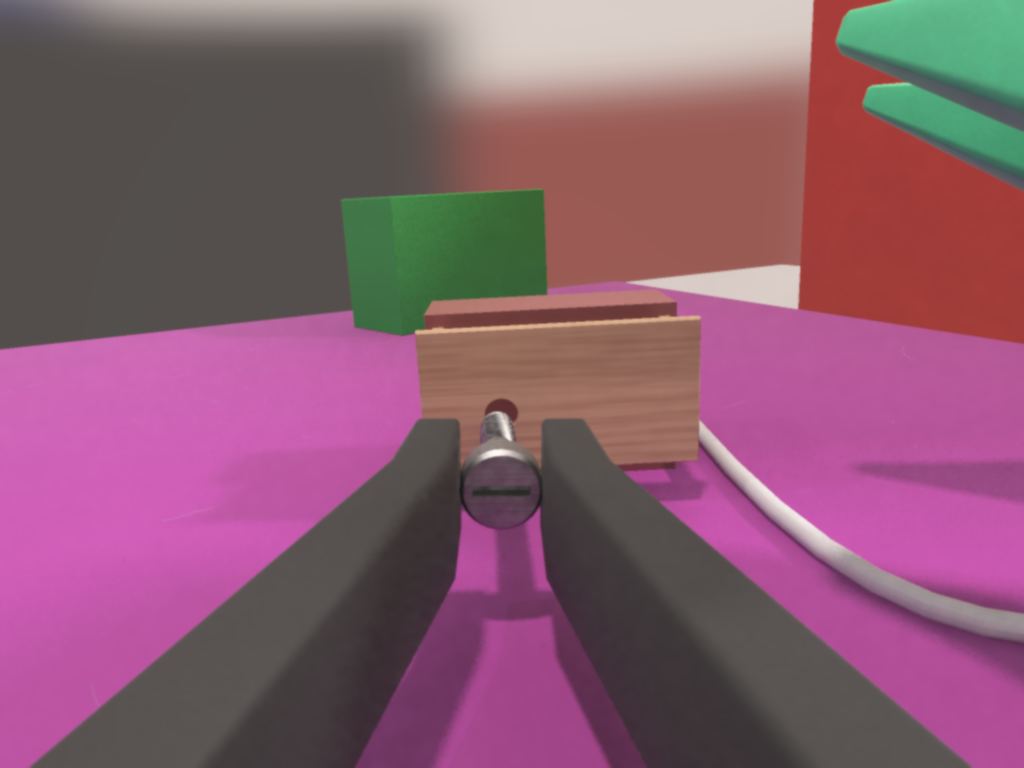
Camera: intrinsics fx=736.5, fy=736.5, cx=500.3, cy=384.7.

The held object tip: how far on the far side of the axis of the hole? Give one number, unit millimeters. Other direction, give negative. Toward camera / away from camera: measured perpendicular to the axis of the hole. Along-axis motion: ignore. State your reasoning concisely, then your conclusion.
Leading end at (497, 427), hole at (501, 414)
Gap along the axis ≈ 9.4 mm
Pushed straight in, it lands at (497, 415)
Its miss has a component of 1.0 px further from the camera
Scale that way ≈ 3.85 px/mm
Offset = 1.0 / 3.85 = 0.3 mm
Final answer: 0.3
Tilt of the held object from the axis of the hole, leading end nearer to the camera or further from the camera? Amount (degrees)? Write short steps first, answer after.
If it were straight, the held object would be seen about 18° from end-on
It's seen about 15° from end-on
Its tail end leans 18 - 15 = 3° nearer to the camera, so its leading end points further from the camera
Final answer: 3 deg further
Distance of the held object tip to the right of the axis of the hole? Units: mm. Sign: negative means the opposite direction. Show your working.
Leading end at (497, 427), hole at (501, 414)
Gap along the axis ≈ 9.4 mm
Pushed straight in, it lands at (497, 415)
Its miss has a component of 4.4 px to the left
Scale that way ≈ 4.02 px/mm
Offset = 4.4 / 4.02 = 1.1 mm
Final answer: -1.1
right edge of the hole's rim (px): (518, 414)
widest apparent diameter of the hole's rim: 34 px
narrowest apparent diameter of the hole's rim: 32 px
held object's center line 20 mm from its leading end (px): (498, 452)
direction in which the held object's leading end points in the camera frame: [-0.02, -0.21, 0.98]
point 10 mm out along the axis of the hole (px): (501, 427)
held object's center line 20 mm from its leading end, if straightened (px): (497, 456)
